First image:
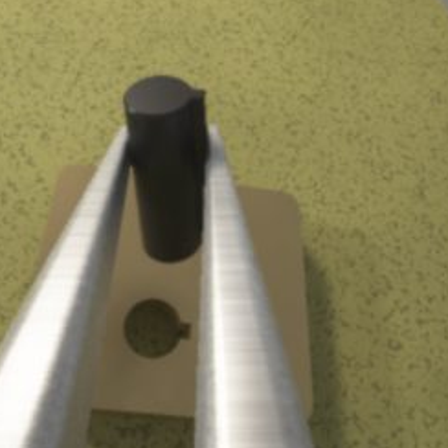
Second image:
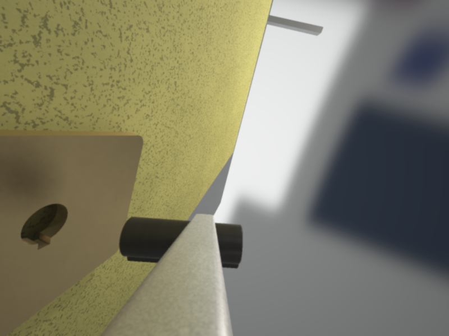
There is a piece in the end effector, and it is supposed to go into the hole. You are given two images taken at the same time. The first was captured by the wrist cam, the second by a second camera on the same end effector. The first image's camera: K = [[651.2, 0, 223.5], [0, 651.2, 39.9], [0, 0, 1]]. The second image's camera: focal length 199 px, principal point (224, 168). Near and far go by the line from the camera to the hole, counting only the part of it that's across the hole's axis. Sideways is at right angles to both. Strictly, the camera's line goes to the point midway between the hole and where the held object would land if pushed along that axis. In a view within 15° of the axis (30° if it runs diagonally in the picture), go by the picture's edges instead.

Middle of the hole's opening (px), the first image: (153, 327)
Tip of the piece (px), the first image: (172, 240)
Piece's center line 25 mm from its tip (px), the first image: (166, 176)
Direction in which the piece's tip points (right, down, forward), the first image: [0.02, 0.85, 0.53]
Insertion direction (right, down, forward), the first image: [-0.20, 0.69, 0.70]
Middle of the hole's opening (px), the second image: (46, 223)
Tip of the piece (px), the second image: (128, 235)
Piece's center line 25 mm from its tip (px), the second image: (182, 239)
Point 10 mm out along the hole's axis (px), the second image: (65, 233)
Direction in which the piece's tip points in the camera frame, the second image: [-1.00, -0.08, -0.02]
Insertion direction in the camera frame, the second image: [-0.92, -0.34, 0.17]
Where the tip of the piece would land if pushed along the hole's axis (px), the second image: (78, 212)
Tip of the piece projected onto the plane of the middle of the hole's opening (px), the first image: (159, 282)
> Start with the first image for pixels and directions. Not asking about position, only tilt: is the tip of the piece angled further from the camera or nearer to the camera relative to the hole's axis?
Nearer
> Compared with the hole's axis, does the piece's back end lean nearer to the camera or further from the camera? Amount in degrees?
11° further
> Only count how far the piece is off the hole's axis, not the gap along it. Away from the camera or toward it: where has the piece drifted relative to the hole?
Away from it
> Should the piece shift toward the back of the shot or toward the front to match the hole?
Toward the front
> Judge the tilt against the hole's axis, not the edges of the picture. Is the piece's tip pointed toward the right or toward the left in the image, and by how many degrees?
Toward the right, 16°
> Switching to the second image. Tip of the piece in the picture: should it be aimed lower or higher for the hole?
higher
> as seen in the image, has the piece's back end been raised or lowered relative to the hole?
it's been raised.
